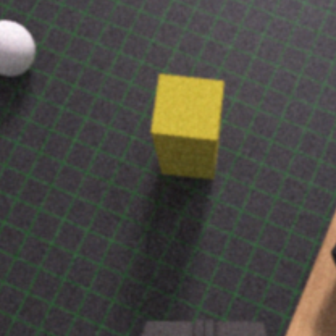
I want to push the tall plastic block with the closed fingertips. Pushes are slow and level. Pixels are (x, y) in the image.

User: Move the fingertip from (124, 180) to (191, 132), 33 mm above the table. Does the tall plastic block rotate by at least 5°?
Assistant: No.
